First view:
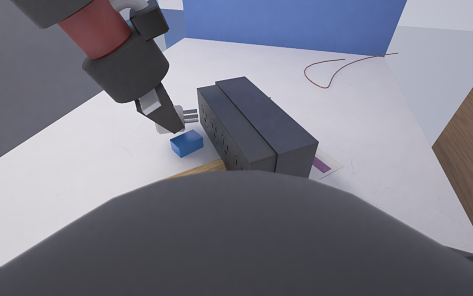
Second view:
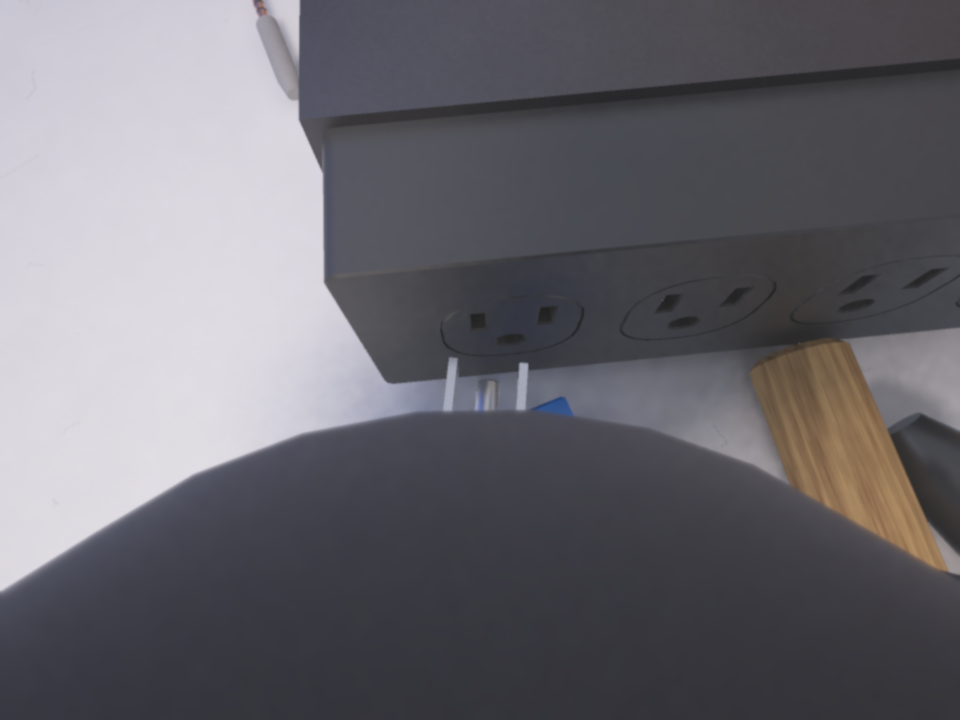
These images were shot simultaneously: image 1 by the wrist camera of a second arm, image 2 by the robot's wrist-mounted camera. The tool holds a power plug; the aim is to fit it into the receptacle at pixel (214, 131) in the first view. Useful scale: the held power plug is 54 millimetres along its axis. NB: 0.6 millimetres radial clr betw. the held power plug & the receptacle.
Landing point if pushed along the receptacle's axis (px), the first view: (203, 115)
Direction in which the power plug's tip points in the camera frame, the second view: [0.09, -0.94, 0.33]
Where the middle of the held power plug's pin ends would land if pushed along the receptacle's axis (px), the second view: (484, 334)
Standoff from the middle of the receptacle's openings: 8.0 mm
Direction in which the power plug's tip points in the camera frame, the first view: [0.97, -0.13, 0.18]
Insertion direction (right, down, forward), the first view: [0.91, -0.25, 0.31]
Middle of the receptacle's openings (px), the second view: (693, 311)
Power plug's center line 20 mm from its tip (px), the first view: (182, 118)
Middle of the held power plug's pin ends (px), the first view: (198, 116)
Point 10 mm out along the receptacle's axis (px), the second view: (705, 359)
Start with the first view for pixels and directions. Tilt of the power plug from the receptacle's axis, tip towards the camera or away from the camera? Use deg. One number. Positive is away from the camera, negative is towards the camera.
-9
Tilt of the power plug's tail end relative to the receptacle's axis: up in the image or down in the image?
Up
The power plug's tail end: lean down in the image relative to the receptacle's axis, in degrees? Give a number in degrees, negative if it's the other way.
-7
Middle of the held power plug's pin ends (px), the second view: (488, 372)
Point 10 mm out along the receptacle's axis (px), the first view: (206, 133)
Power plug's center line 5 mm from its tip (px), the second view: (486, 397)
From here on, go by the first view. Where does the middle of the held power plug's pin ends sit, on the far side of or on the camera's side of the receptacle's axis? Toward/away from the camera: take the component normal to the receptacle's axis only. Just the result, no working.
Far side
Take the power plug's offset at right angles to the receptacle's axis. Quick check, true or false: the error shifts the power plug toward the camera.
False
